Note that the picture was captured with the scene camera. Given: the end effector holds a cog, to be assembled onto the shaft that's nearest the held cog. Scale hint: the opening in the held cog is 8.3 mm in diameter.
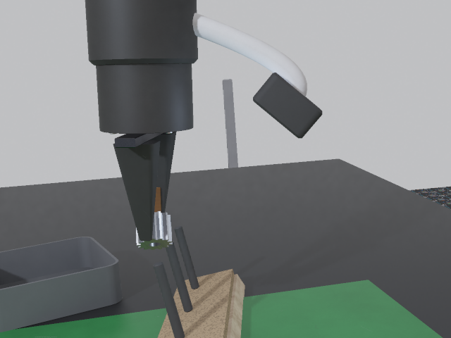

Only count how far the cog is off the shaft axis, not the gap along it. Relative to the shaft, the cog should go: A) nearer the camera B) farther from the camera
A

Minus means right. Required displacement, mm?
1.7 mm

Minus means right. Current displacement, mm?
-1.7 mm

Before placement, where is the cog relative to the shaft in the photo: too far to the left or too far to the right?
It's too far to the right.

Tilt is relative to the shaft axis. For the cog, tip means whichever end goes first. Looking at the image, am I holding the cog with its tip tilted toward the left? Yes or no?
Yes

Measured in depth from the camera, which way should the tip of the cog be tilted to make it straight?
Away from the camera

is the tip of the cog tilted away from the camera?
no
